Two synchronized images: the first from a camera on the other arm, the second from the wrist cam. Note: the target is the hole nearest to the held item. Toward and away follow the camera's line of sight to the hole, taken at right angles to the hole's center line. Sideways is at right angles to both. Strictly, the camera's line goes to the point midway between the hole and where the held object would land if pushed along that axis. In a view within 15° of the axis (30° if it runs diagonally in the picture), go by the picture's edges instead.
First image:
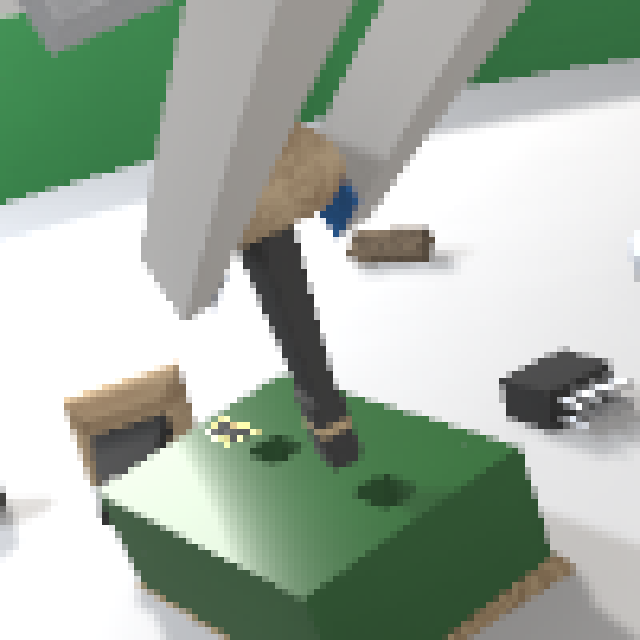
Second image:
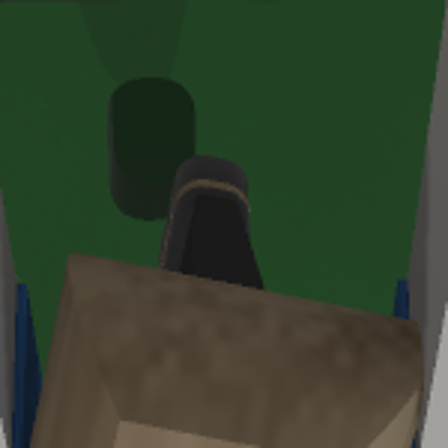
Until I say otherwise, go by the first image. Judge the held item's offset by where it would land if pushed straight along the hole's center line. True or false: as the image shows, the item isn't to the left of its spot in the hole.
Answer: False
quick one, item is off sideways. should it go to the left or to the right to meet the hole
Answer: to the right
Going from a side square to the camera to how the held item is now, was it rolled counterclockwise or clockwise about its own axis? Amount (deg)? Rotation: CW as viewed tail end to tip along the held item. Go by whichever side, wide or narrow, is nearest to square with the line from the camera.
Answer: Can't tell exactly from this view: somewhere between 3° counterclockwise and 47° counterclockwise. I'd look again from closer, or from another side.
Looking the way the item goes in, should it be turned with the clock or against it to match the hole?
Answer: Against it
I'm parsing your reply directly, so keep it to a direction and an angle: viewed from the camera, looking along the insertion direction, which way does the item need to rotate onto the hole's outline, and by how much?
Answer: counterclockwise 13°
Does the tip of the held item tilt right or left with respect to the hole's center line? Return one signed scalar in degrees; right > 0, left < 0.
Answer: 0
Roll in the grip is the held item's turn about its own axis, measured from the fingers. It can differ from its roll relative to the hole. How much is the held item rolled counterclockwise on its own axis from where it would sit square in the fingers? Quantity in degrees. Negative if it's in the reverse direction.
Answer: -13
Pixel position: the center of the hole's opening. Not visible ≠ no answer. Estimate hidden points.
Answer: [385, 491]
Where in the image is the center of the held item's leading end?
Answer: [340, 454]
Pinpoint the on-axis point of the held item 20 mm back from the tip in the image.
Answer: [306, 362]
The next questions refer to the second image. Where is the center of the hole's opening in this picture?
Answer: [152, 150]
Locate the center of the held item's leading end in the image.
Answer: [202, 218]
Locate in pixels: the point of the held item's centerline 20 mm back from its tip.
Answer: [202, 302]
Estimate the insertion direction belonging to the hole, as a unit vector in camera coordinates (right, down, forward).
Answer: [-0.01, -0.49, 0.87]
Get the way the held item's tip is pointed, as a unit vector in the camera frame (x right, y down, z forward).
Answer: [-0.01, -0.49, 0.87]
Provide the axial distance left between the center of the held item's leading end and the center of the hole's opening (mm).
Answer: 10.7
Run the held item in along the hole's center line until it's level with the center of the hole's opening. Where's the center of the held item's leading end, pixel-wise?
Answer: [202, 178]
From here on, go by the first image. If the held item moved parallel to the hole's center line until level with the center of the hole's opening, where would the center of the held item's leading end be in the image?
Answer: [357, 500]
